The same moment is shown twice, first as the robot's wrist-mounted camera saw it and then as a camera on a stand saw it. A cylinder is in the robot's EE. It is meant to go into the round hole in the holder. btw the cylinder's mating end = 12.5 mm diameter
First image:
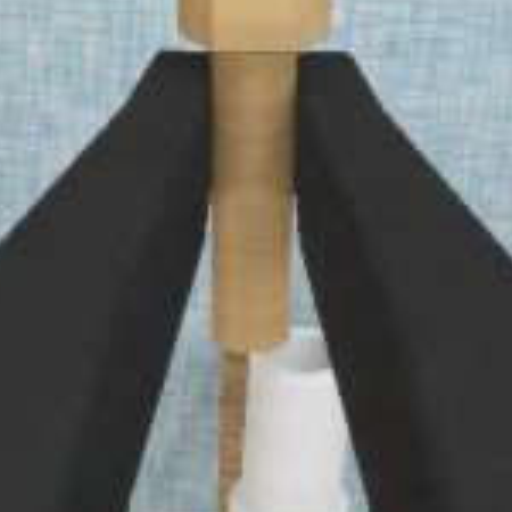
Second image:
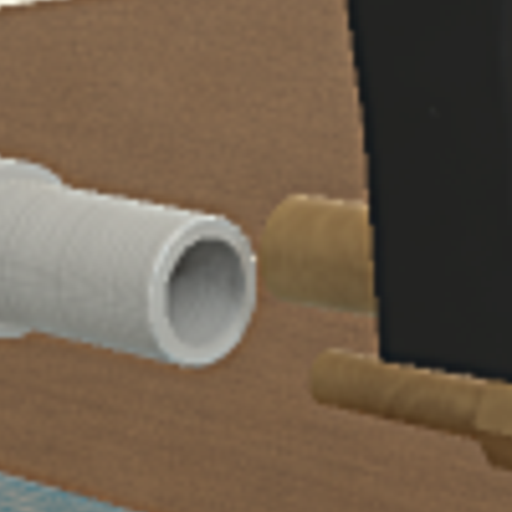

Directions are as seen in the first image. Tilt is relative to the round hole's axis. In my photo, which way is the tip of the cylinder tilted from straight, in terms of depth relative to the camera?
Away from the camera
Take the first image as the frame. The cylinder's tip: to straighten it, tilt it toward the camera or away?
Toward, by 2°.
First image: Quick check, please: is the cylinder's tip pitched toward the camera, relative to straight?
No
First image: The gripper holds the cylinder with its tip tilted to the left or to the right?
The tip is tilted to the right.
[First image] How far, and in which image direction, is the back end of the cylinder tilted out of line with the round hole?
2° to the left
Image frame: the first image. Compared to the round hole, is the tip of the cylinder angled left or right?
Right.
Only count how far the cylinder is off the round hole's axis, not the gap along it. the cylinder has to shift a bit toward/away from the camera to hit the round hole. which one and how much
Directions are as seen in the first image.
away, 5 mm
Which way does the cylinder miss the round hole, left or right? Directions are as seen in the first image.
left
